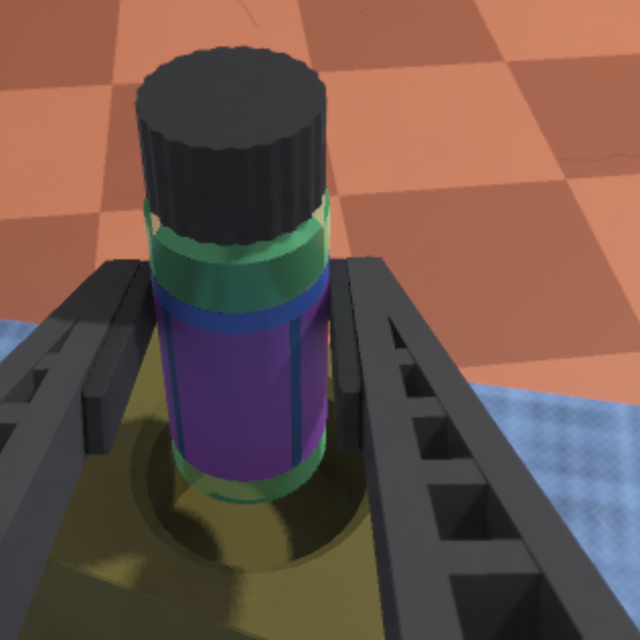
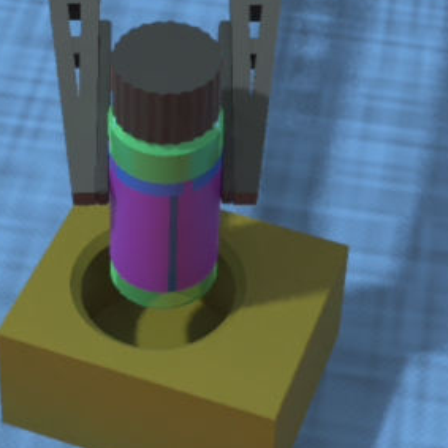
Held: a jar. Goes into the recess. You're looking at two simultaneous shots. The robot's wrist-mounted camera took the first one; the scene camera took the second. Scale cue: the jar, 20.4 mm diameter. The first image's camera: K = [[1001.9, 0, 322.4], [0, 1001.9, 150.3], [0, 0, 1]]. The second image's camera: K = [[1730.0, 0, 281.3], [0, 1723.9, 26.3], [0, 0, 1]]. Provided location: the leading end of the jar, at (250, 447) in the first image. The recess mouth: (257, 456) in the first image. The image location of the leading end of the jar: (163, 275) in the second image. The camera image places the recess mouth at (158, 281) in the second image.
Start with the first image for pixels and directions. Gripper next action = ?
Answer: It's lined up and straight, so guide it straight in.
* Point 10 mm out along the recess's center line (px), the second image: (159, 246)
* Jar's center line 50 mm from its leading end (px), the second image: (166, 84)
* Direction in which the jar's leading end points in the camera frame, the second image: [-0.05, 0.76, 0.64]
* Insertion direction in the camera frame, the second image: [-0.06, 0.76, 0.64]
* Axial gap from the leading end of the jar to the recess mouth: 2 mm
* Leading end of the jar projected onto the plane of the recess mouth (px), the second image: (163, 281)
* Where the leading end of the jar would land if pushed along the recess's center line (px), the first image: (250, 455)
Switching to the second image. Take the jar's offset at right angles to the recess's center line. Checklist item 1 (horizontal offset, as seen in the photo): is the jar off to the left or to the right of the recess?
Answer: Right
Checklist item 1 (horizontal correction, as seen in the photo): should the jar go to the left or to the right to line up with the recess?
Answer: Left
